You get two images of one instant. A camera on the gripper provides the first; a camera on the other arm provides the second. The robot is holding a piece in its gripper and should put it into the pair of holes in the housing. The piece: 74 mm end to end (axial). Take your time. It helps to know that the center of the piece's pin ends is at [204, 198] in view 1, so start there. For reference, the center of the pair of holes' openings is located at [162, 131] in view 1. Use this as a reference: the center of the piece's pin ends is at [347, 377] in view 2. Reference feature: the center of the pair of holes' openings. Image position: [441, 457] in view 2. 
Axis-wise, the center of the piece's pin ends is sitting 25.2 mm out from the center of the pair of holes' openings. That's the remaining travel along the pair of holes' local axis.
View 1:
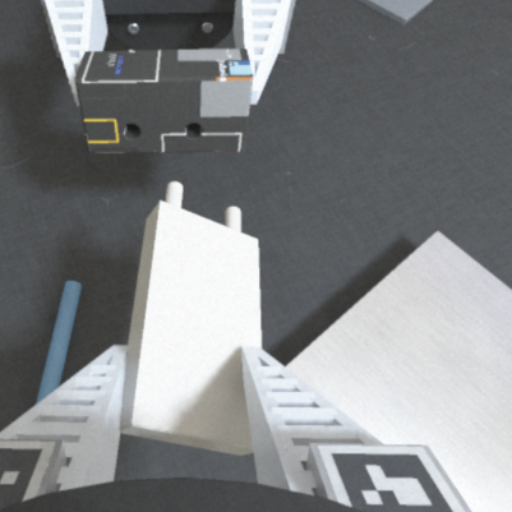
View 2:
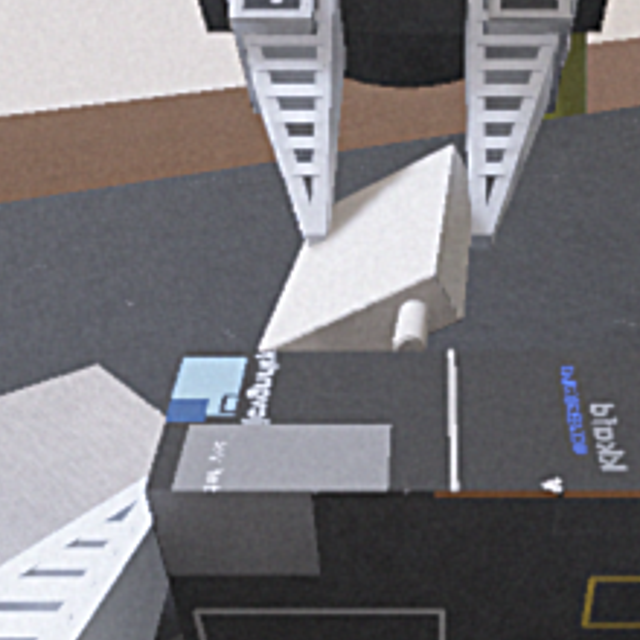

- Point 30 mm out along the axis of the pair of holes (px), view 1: [158, 185]
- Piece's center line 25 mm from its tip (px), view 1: [201, 263]
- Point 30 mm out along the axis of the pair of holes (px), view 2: [439, 312]
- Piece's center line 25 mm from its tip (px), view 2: [367, 301]
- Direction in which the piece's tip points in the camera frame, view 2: [-0.07, 0.49, -0.87]
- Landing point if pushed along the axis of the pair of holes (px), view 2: [334, 504]
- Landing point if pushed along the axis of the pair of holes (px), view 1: [202, 153]
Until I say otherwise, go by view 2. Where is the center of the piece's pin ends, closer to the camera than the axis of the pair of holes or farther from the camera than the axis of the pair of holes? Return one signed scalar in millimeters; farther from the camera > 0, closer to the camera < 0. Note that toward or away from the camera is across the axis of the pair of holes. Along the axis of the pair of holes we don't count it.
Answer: 10
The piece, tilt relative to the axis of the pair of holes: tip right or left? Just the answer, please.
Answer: Left
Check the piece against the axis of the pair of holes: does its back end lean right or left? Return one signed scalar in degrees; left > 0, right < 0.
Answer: -4
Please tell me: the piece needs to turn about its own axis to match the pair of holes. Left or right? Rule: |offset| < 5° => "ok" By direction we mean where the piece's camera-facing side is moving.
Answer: Right
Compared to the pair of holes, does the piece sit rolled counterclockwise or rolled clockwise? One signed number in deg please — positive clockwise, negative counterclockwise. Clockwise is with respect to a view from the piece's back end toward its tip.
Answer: 29
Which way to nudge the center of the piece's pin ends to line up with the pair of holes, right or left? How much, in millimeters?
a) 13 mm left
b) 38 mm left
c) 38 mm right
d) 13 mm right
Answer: d
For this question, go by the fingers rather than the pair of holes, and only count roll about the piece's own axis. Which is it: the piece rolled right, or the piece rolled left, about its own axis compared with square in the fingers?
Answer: Left
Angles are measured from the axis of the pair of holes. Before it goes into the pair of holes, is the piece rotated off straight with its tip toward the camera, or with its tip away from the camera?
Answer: It's rotated with its tip toward the camera.
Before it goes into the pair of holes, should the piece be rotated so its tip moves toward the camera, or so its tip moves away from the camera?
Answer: It should be rotated so its tip moves away from the camera.
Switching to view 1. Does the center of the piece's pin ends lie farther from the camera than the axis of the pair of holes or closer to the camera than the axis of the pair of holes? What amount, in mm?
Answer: 9 mm farther
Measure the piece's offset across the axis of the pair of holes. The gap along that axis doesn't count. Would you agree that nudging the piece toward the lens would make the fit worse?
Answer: No
